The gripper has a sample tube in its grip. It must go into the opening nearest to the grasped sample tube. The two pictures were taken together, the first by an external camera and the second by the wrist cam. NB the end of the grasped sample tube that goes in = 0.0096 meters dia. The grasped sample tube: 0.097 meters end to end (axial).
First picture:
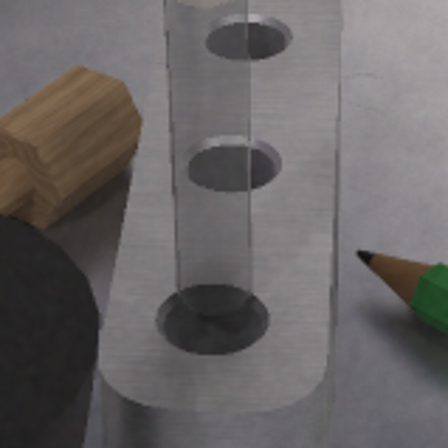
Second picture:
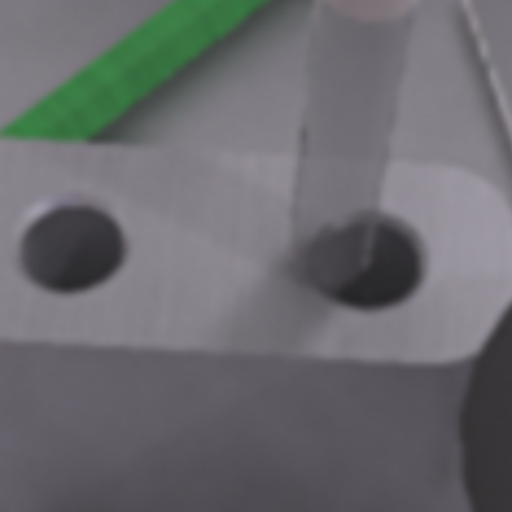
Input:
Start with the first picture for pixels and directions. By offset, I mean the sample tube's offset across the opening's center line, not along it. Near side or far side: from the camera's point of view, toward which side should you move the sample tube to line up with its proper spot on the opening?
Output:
Near side

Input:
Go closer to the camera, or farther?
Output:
Closer.

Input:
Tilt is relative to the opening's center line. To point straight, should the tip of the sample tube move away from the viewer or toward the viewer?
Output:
toward

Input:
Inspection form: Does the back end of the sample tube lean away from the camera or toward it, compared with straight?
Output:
The back end leans 6° toward the camera.

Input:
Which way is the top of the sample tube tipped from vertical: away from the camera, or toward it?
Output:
toward
